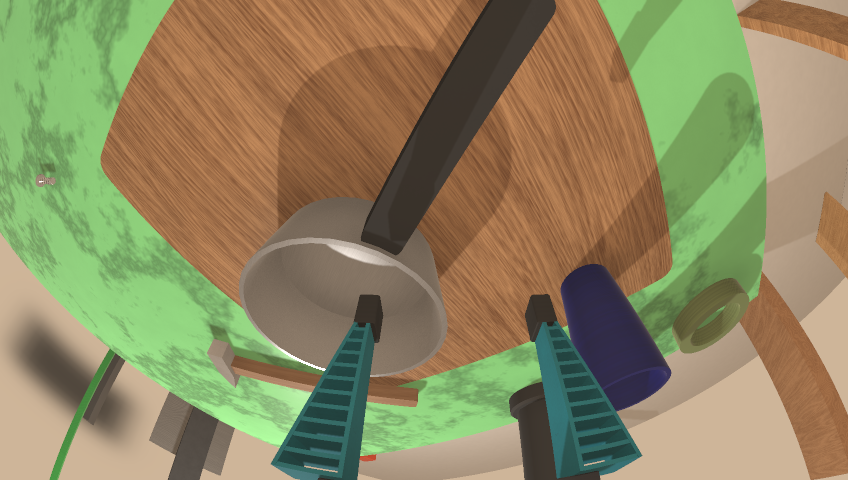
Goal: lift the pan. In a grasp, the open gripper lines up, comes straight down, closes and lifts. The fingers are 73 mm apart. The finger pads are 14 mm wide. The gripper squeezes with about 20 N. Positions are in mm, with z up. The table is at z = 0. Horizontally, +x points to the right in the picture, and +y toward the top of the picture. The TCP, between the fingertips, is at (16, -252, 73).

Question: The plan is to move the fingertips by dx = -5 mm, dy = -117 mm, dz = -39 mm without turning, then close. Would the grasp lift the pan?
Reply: No

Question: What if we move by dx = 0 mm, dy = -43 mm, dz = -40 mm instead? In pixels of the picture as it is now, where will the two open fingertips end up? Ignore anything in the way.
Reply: (394, 303) and (502, 303)

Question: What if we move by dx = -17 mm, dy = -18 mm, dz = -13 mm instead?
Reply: (357, 307) and (486, 309)

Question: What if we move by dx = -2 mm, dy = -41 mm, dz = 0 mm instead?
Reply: (385, 350) and (508, 350)

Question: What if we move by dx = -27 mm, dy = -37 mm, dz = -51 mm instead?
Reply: (357, 283) and (462, 284)
